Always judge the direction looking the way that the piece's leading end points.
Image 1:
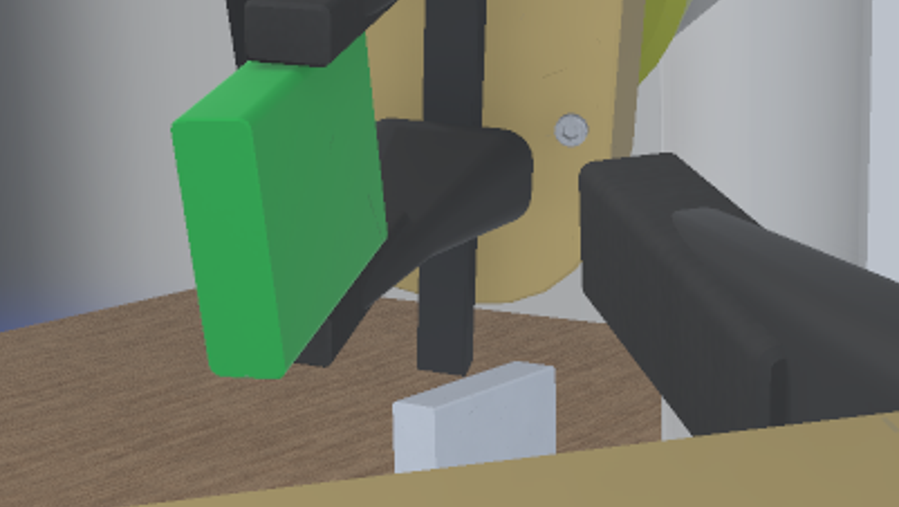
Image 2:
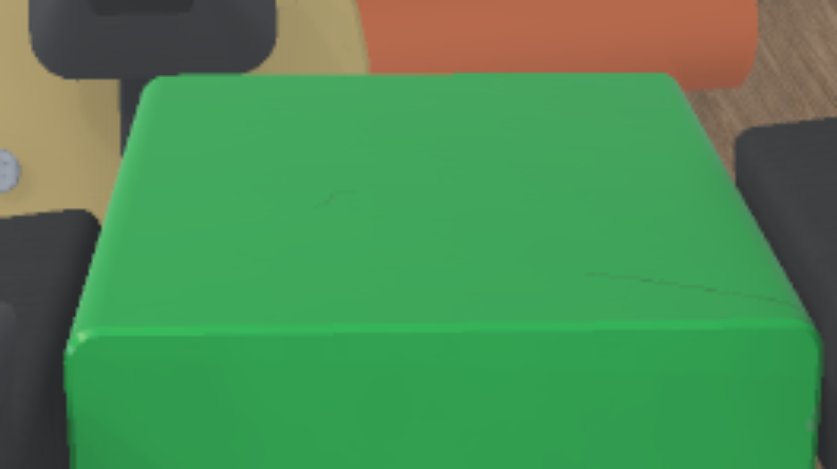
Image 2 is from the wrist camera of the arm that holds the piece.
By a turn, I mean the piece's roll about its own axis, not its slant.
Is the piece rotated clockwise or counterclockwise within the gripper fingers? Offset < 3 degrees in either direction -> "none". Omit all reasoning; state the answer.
Clockwise
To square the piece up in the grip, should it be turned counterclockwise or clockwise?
Counterclockwise
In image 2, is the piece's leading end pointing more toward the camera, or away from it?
Away
